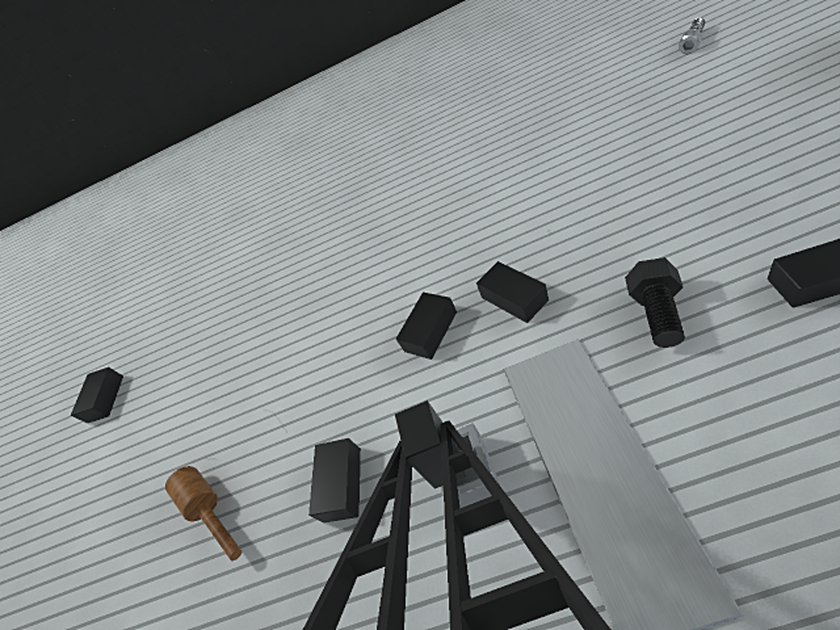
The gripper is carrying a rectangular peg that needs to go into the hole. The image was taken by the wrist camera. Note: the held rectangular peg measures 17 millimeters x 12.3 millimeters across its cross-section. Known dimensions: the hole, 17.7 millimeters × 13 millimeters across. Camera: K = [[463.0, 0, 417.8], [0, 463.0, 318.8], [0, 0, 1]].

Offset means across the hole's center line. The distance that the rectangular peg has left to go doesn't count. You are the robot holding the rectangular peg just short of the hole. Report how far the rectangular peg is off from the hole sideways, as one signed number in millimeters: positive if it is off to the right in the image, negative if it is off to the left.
-4 mm
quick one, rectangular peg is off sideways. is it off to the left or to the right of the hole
to the left
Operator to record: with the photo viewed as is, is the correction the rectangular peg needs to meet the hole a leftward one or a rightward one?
Rightward
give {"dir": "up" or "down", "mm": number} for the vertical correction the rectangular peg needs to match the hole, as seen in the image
{"dir": "up", "mm": 3}
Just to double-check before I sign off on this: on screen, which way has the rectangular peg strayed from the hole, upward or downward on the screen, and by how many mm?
Downward, 3 mm
